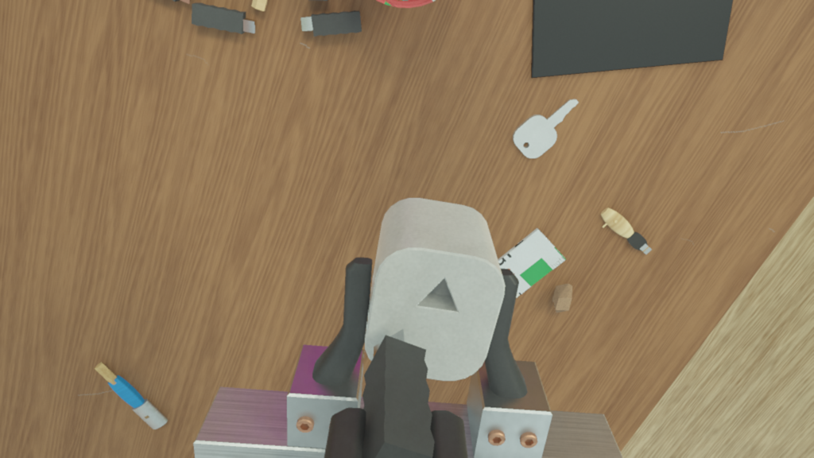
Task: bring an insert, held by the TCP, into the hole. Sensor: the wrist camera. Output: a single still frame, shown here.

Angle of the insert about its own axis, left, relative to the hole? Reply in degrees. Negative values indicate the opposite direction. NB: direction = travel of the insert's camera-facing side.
-15

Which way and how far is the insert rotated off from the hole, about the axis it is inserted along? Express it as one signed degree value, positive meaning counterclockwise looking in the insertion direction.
-15°
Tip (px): [394, 343]

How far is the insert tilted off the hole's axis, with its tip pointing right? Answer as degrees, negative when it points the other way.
-2
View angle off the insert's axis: 37°
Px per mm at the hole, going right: 4.7
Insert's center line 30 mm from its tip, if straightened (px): [389, 455]
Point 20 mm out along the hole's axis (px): [444, 359]

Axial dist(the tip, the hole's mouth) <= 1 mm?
No
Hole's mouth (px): [439, 299]
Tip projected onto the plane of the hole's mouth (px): [395, 335]

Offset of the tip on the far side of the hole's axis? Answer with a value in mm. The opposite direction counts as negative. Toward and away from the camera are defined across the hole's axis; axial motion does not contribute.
9

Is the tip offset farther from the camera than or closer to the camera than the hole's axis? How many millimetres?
Farther, 9 mm
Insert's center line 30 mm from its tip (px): [395, 456]
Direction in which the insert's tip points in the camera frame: [-0.02, -0.43, 0.90]
